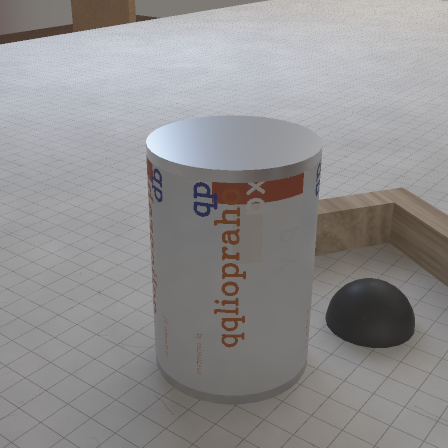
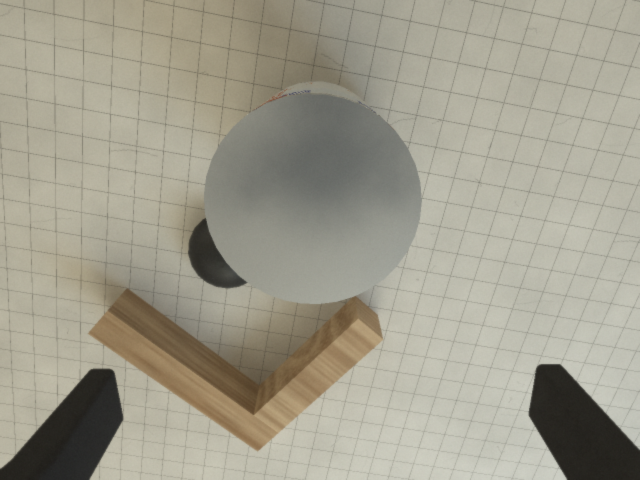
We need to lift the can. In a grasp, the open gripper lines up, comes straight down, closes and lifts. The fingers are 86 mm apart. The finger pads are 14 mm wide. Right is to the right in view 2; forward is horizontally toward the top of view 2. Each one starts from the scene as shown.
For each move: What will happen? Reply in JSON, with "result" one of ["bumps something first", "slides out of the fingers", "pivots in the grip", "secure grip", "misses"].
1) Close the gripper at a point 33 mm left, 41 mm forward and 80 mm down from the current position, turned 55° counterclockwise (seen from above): {"result": "slides out of the fingers"}
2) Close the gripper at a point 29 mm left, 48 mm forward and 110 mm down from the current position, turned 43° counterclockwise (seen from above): {"result": "slides out of the fingers"}
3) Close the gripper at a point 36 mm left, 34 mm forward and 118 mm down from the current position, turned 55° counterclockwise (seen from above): {"result": "slides out of the fingers"}
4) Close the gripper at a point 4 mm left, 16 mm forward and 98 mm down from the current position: {"result": "secure grip"}
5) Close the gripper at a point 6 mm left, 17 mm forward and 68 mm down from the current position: {"result": "misses"}
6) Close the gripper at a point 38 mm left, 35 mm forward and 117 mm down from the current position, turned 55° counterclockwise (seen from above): {"result": "slides out of the fingers"}
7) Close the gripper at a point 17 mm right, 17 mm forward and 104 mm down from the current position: {"result": "bumps something first"}
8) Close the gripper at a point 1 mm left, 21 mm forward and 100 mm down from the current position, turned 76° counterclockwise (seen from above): {"result": "secure grip"}
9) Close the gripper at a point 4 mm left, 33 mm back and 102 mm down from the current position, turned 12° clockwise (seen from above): {"result": "misses"}
